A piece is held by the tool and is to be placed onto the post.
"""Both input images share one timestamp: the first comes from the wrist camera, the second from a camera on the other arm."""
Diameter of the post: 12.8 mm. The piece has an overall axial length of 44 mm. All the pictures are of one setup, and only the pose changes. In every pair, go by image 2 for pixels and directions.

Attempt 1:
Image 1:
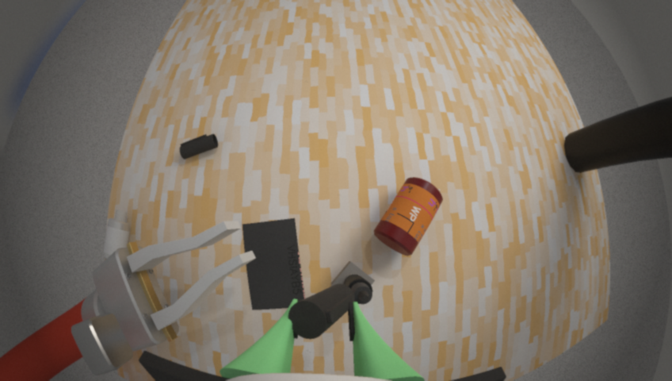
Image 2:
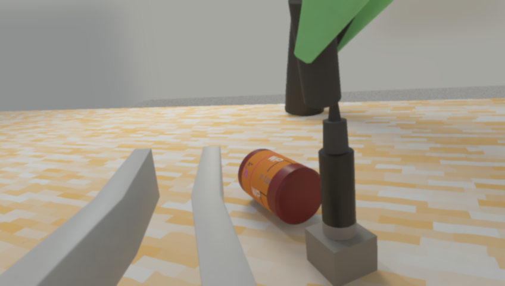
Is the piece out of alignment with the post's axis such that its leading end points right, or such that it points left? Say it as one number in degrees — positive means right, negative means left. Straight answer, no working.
3

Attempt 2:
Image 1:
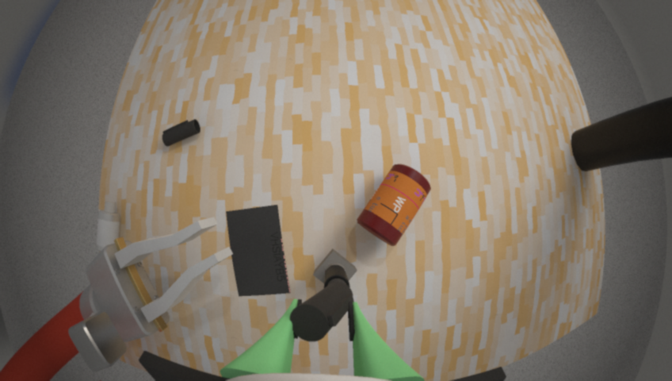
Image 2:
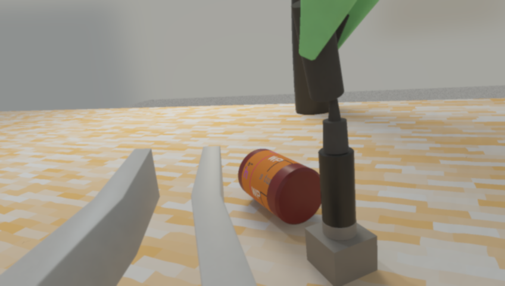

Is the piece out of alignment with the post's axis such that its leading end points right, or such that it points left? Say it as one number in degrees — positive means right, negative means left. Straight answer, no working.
6

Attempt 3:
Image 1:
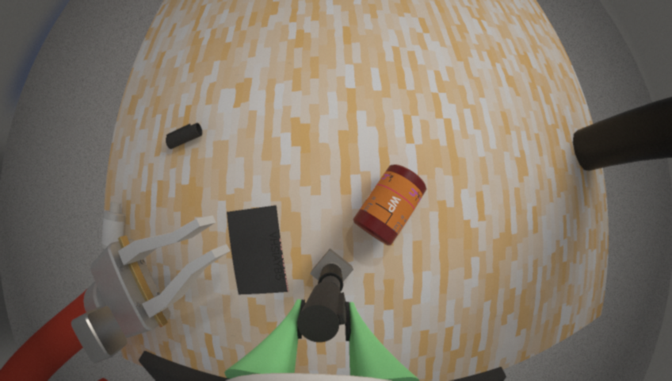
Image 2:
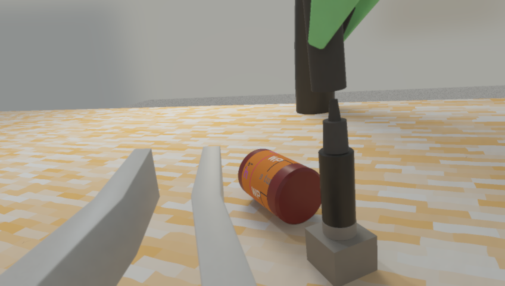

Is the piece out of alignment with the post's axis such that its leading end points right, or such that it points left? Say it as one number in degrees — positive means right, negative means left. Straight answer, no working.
2

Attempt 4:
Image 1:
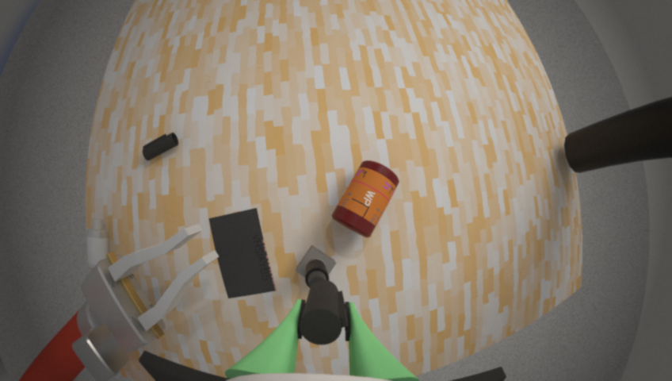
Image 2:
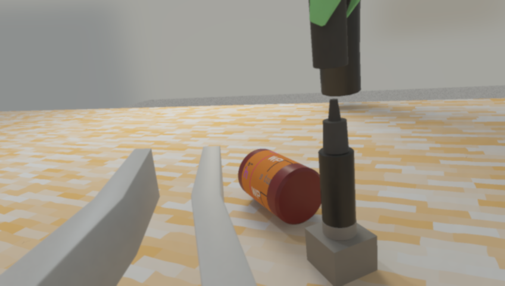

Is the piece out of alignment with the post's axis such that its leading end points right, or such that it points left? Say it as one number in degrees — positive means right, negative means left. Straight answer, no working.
0

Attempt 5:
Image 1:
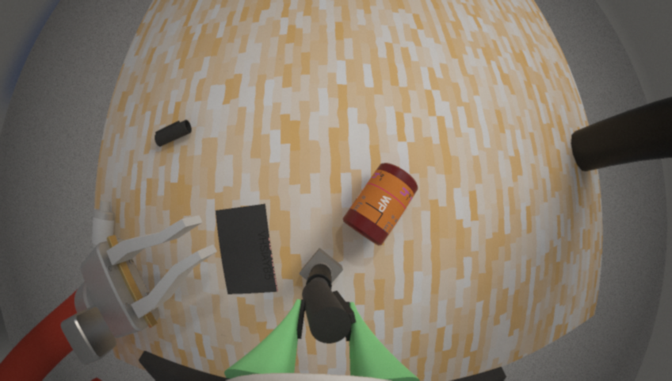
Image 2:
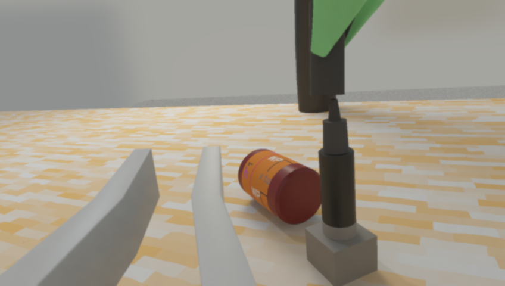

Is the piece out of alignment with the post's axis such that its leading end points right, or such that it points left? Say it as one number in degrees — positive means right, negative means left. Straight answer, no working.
-2

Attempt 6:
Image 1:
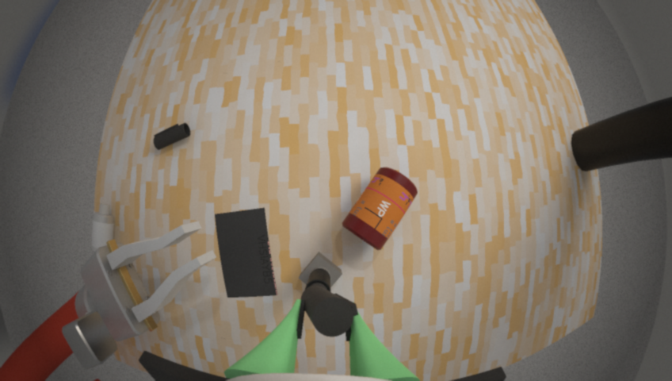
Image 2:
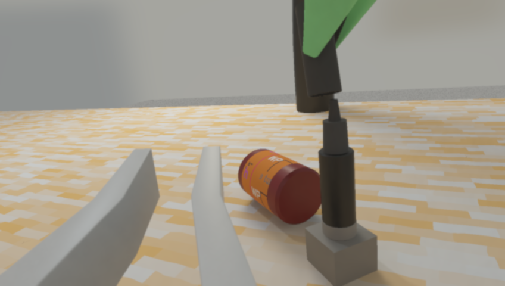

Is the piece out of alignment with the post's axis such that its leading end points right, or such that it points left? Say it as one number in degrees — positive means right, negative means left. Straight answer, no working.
5
